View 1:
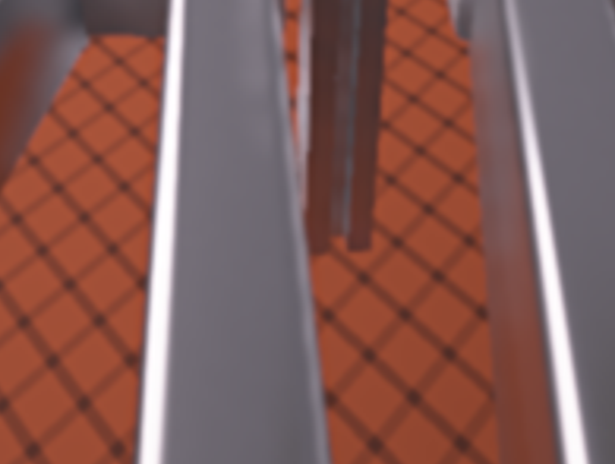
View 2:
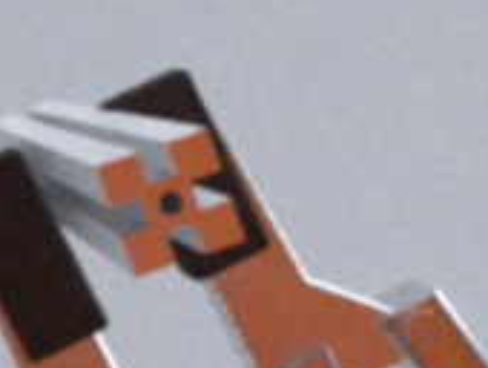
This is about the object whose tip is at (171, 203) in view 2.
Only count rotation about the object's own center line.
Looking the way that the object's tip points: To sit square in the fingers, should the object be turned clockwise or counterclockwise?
clockwise

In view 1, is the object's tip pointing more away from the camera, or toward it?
away
